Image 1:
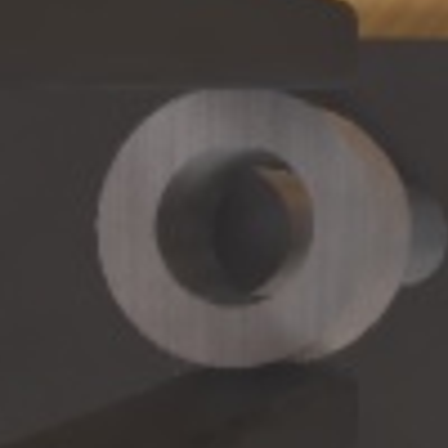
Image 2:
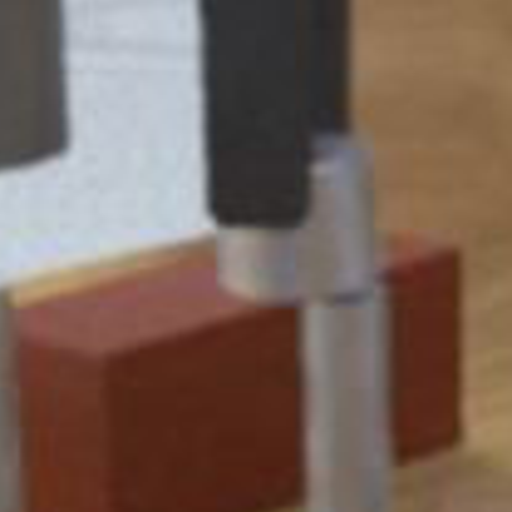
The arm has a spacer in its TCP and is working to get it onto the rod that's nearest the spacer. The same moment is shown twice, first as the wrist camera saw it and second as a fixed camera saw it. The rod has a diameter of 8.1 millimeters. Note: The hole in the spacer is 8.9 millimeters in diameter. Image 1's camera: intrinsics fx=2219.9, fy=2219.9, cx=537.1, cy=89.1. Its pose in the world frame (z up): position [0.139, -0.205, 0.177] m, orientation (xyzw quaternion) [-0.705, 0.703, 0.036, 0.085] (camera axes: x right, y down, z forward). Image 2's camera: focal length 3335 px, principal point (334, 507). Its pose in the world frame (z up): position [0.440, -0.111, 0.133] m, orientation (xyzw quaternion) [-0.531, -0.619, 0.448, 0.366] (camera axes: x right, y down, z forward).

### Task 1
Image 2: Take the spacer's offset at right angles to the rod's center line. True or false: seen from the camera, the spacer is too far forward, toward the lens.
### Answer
False

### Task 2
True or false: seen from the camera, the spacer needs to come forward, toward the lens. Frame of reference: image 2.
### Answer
True

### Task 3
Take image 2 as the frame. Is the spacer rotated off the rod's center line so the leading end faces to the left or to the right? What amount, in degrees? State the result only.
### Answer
3 degrees right

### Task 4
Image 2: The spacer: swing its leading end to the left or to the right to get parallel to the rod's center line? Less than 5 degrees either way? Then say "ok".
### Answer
ok

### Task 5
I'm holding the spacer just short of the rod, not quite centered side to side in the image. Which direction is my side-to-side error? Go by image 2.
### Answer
Leftward.

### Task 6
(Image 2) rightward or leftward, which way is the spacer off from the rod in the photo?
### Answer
leftward
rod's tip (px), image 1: (226, 231)
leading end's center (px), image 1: (284, 232)
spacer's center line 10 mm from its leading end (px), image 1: (242, 226)
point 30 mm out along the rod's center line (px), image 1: (29, 227)
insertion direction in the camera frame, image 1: [0.17, 0.07, 0.98]
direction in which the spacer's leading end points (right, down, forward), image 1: [0.12, 0.10, 0.99]
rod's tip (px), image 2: (344, 291)
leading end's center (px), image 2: (303, 278)
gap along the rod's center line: 1.1 mm
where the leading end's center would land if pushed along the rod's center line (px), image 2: (303, 289)
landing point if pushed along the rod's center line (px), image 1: (289, 232)

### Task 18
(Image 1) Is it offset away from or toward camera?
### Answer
Toward

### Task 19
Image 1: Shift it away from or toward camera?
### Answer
Away
